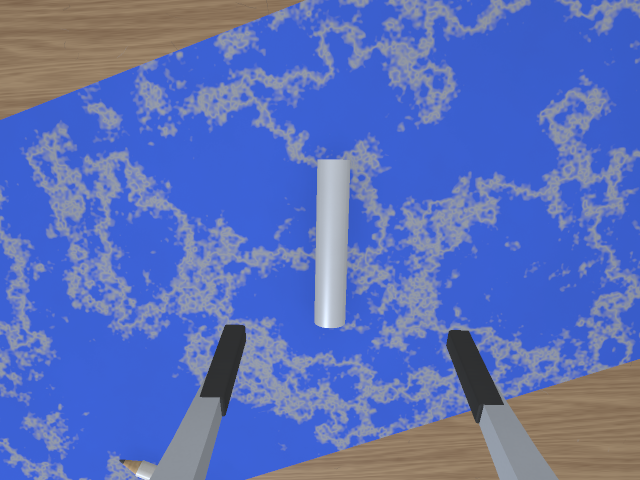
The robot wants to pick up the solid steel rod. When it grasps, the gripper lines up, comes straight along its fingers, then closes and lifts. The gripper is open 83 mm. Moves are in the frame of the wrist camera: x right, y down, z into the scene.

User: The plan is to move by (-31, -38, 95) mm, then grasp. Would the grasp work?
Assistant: Yes.

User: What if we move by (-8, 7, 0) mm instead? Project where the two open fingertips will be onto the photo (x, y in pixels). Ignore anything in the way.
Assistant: (226, 349) and (427, 354)

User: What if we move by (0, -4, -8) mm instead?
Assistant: (242, 327) and (452, 332)
